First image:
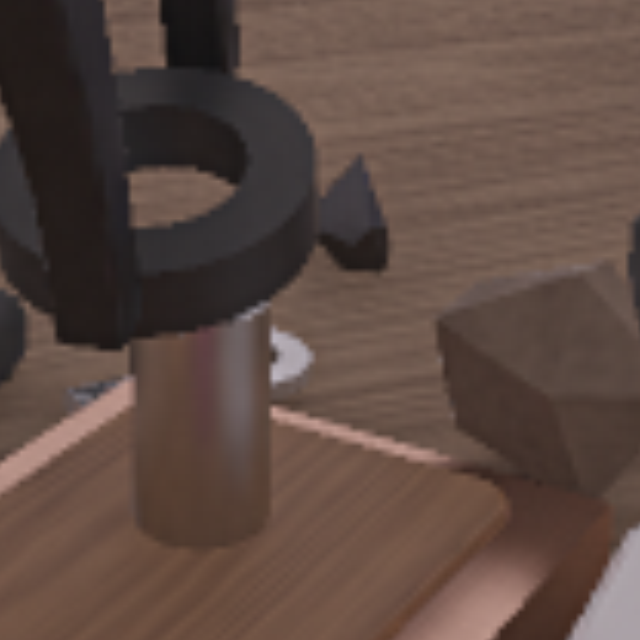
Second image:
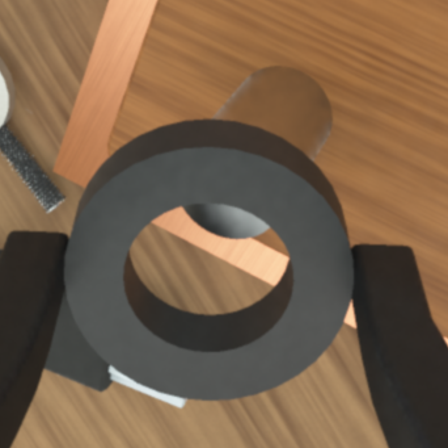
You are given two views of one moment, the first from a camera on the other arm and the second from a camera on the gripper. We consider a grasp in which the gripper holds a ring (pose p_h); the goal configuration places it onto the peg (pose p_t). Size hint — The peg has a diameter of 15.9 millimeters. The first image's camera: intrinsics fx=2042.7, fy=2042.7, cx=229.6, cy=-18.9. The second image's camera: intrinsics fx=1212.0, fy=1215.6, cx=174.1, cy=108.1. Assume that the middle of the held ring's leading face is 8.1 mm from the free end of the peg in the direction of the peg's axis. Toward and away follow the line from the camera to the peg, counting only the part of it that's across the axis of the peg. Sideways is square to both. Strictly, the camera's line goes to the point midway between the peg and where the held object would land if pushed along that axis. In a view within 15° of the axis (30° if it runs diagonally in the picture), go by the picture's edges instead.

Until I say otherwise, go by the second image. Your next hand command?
Tilt the ring's back end 15° left and 10° away from the camera, pivoting on its leading end. Shift the ring 2.5 mm left and 3.9 mm toward the camera. Then guide it straight on.
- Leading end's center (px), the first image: (157, 227)
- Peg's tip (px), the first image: (199, 296)
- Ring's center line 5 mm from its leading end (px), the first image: (154, 192)
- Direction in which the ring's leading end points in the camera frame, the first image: [0.07, 0.84, 0.54]
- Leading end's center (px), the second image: (209, 244)
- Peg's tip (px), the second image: (227, 187)
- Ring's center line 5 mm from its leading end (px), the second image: (208, 263)
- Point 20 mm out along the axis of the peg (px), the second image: (176, 256)
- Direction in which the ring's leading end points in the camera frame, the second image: [0.04, -0.38, 0.92]
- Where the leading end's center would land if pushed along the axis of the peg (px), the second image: (228, 217)
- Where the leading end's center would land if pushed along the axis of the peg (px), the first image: (159, 293)
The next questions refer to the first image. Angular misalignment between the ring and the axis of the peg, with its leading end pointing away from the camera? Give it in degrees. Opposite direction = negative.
18
